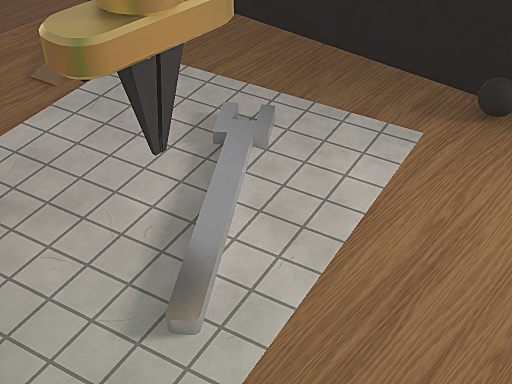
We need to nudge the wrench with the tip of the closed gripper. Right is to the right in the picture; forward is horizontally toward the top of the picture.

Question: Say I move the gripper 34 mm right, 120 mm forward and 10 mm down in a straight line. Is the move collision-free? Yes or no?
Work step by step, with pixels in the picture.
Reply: Path of the gripper's tip: (159, 152) to (209, 90)
Height above the table: 56 mm to 45 mm
Nothing is in the way.
Answer: Yes
